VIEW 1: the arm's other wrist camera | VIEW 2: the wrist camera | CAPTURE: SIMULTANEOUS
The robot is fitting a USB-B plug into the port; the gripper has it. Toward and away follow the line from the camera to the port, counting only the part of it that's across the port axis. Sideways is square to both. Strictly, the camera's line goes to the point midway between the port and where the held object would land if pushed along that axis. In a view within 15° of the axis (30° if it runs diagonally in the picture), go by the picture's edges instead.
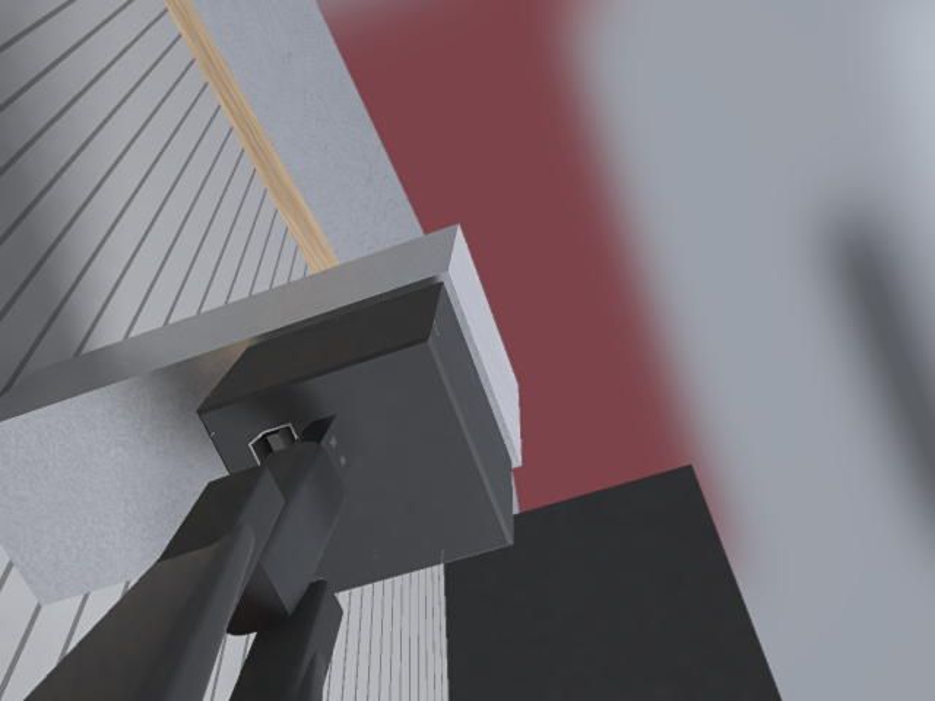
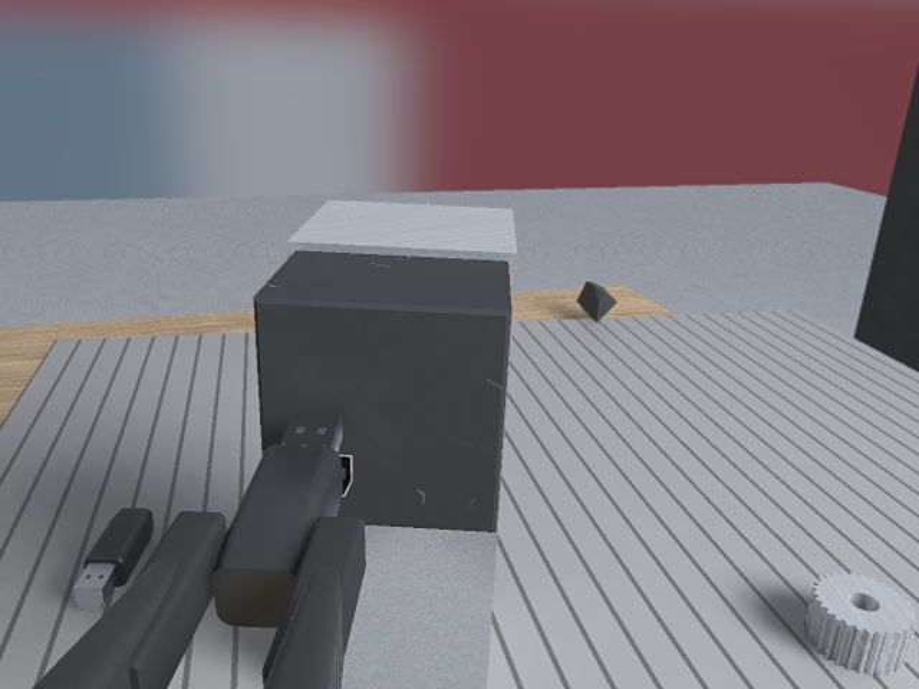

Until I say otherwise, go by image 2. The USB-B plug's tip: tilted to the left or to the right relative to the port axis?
left
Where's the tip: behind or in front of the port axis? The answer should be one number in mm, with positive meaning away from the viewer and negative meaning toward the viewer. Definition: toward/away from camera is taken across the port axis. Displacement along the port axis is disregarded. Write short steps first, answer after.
Image 2: tip at (319, 430), port at (326, 475)
Image 1: tip at (327, 439), port at (278, 452)
Let g be the gap along the axis, d the offset away from image 2's camera, and s the offset to the right in image 2
s ≈ -4.0 mm
In image 2 it looks -6.5 mm out along the axis: 0.54 g + 0.84 d + 0.02 s = -6.5
In image 1 it looks 6.1 mm across the axis (right is positive): -0.88 d + 0.48 s = 6.1
Solving: g = 2.3 mm, d = -9.1 mm
Answer: -9.1
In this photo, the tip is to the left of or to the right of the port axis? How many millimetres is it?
4.0 mm left
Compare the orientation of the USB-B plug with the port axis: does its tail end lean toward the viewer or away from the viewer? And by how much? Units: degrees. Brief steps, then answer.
If it were straight, the USB-B plug would be seen about 30° from end-on
It's seen about 34° from end-on
Its tail end leans 34 - 30 = 4° away from the viewer, so its tip points toward the viewer
Answer: 4 deg away
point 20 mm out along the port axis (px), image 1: (244, 517)
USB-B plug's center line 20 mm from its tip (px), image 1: (290, 507)
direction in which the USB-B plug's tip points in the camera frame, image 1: [0.11, -0.39, 0.91]
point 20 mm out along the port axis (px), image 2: (301, 542)
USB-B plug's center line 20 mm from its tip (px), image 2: (292, 503)
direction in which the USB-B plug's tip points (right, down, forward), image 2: [0.04, -0.44, 0.90]
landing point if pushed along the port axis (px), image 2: (322, 424)
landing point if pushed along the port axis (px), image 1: (330, 433)
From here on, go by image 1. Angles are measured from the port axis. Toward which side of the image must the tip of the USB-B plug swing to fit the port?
Left
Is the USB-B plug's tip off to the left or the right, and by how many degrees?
The right, 3°
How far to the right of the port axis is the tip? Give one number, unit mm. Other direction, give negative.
6.4
